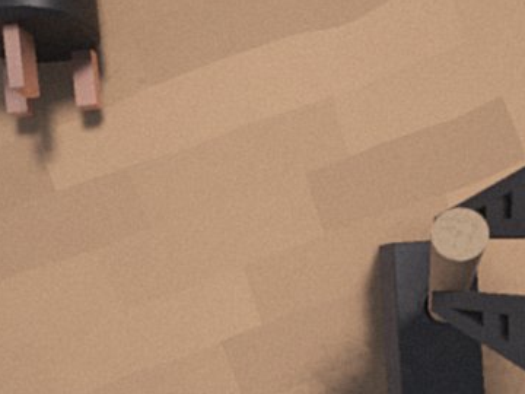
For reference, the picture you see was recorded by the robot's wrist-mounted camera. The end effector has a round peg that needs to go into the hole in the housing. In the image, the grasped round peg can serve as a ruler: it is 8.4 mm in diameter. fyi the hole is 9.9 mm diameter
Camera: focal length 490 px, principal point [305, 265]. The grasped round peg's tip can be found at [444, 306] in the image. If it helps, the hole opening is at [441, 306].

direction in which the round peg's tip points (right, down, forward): [0.23, 0.26, 0.94]
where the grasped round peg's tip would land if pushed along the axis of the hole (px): [441, 305]
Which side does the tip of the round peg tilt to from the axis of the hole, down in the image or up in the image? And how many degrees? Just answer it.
10° down
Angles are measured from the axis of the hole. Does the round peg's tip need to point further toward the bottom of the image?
No
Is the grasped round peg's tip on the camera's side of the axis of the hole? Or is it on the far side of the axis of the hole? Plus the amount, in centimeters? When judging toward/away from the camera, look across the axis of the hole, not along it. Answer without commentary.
0.00 cm
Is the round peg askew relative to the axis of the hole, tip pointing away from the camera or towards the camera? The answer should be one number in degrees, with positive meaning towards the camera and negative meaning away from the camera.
-18
